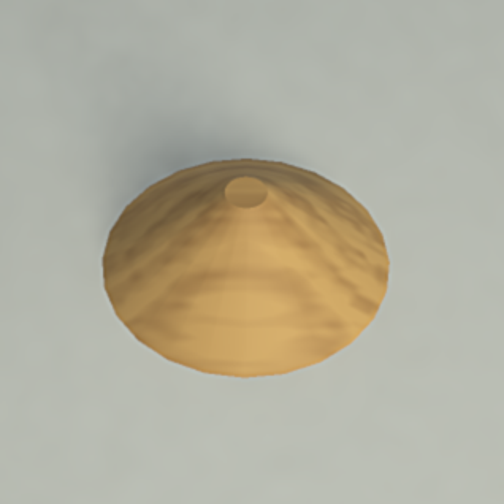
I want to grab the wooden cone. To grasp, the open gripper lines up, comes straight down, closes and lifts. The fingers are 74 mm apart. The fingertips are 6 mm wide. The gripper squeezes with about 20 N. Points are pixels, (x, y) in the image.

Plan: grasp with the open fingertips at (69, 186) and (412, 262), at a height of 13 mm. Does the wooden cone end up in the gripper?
No
